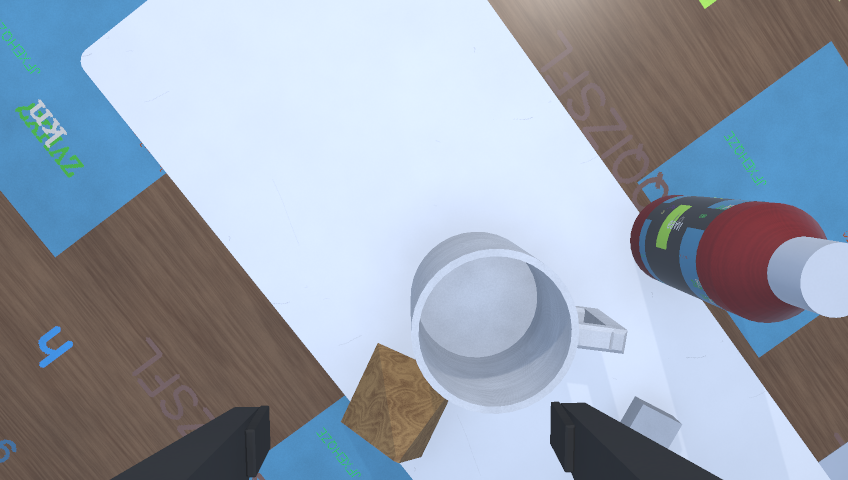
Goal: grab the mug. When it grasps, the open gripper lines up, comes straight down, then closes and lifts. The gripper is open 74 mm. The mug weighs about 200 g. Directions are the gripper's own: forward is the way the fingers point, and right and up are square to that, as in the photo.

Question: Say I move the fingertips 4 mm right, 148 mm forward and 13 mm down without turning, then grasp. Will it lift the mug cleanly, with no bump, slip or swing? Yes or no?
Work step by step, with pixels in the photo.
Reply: Open fingertips: [343, 332] and [491, 330]
Their height above the table: 60 mm
Way in: clear.
The fingers overlap it by 24 mm from their tips.
Width at the pads: 4 mm
Once gripped, the pads press on it head-on.
Weight: about 200 g
Center of mass: [494, 311], 43 mm horizontally from the middle of where it's gripped
The pads can hold that.
Answer: Yes

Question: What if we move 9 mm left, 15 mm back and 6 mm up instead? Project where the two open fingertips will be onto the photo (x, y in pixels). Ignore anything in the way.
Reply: [219, 426] and [528, 422]

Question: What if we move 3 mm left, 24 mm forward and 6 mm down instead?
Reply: [277, 413] and [521, 409]
